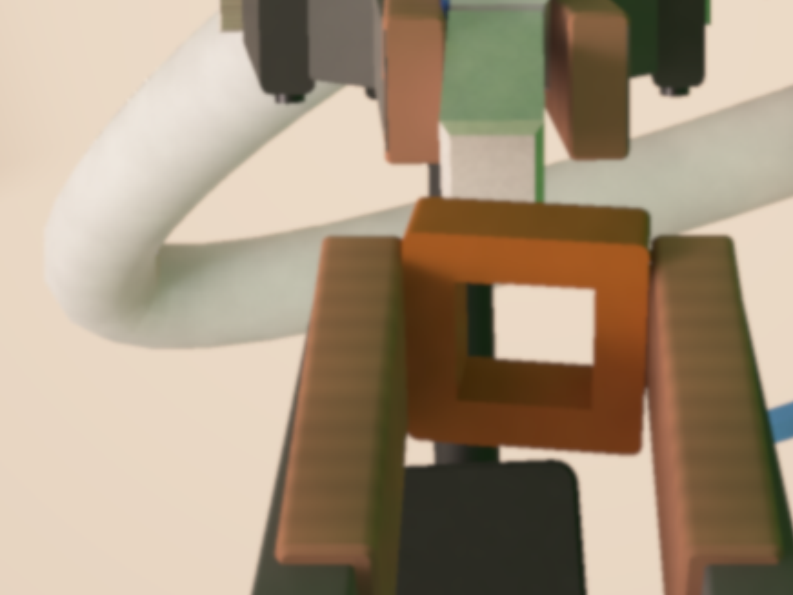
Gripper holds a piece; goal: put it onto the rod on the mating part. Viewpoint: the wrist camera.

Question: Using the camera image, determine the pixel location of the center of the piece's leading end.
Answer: (532, 303)

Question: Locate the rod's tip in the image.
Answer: (492, 170)

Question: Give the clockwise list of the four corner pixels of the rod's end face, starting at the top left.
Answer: (449, 135), (534, 135), (534, 204), (451, 204)

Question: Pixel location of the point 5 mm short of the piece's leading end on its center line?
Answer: (526, 334)

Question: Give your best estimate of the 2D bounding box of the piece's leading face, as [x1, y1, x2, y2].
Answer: [415, 193, 651, 409]

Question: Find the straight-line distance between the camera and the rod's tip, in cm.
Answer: 15.9 cm

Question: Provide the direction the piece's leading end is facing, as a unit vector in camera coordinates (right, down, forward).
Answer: [0.12, -0.33, 0.94]

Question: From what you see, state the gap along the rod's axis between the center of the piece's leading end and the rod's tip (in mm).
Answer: 23.9 mm

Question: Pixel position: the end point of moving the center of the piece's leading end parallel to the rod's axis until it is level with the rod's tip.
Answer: (530, 152)

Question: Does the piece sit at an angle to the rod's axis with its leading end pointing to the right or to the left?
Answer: Right

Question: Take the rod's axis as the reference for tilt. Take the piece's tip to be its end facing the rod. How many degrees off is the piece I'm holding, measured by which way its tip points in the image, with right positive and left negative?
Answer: 6°

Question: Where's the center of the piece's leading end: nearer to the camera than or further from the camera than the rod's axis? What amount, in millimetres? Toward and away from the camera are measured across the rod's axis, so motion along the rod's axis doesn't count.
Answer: Nearer, 2.3 mm

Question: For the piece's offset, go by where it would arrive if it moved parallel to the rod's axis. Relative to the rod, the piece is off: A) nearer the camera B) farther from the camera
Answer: A

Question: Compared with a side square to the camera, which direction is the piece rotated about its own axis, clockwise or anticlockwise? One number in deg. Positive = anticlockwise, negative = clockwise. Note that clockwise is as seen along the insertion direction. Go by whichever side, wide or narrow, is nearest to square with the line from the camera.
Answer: 9

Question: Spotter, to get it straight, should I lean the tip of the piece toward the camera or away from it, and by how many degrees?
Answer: Toward the camera, 8°

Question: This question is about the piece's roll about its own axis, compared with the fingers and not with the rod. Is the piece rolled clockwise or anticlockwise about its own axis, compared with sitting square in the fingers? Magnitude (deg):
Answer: 0 deg
